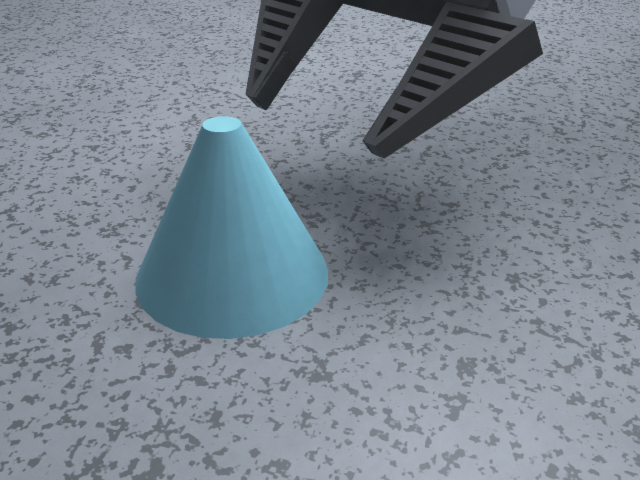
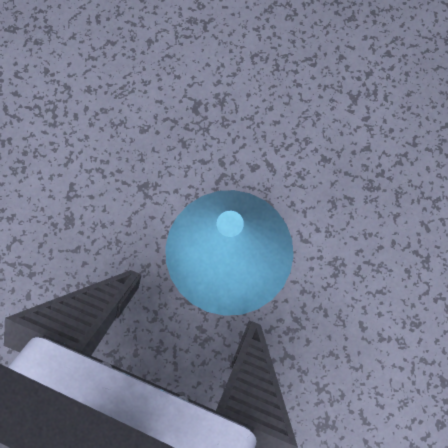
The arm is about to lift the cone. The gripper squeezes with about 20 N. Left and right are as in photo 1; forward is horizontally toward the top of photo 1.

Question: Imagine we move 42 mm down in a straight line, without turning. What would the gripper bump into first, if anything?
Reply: Nothing
